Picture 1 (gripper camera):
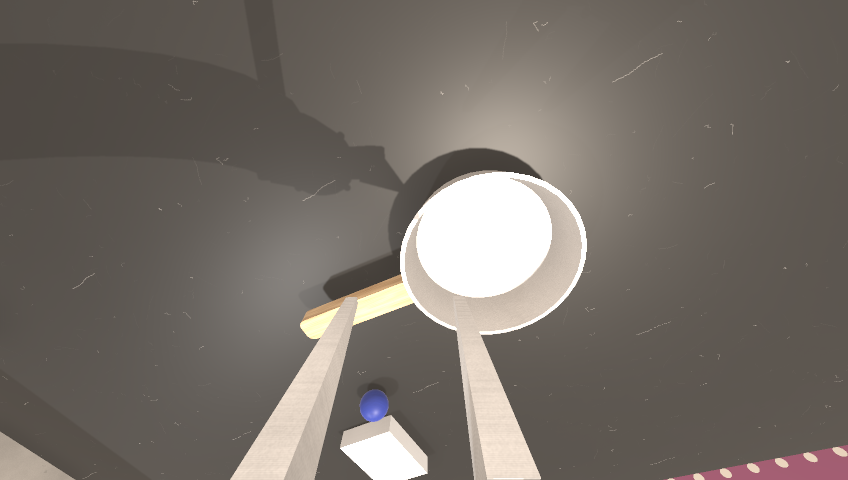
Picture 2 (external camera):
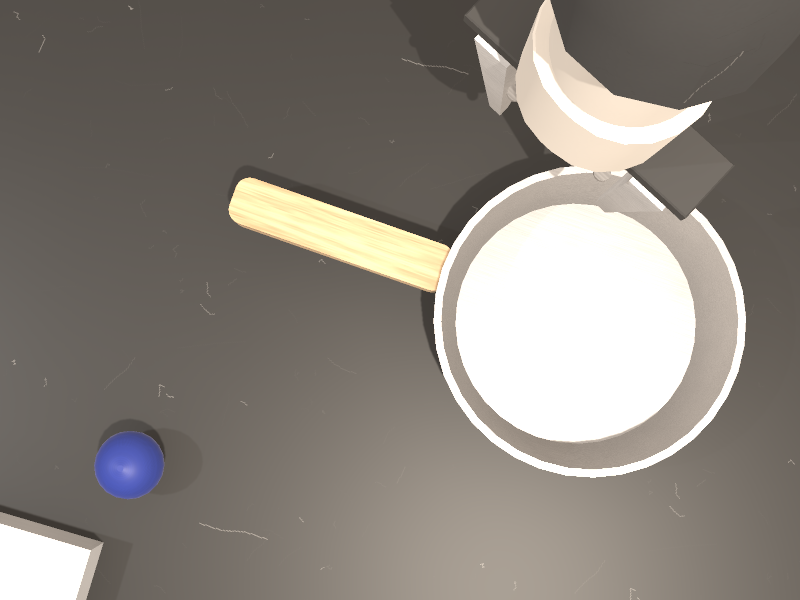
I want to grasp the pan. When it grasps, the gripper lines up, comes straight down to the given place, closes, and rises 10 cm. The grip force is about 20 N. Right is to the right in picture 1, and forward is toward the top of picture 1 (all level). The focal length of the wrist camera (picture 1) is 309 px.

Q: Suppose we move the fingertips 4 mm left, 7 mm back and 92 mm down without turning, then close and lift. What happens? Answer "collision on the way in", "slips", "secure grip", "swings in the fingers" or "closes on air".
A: swings in the fingers
